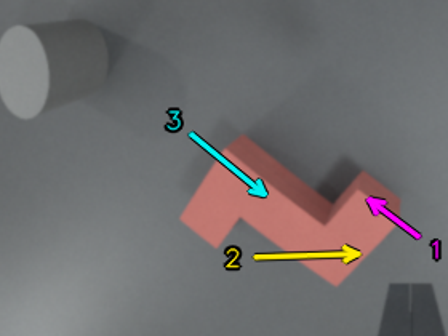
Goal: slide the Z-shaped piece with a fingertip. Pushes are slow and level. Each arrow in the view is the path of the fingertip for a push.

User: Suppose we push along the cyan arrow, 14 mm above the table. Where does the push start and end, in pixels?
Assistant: From [191, 134] to [264, 194]

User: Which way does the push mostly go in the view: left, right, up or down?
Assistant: right

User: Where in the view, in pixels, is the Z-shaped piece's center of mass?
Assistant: [287, 210]

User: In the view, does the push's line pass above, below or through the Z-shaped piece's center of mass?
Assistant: Through it

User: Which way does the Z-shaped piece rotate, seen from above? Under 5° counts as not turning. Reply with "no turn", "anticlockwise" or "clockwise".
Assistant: no turn
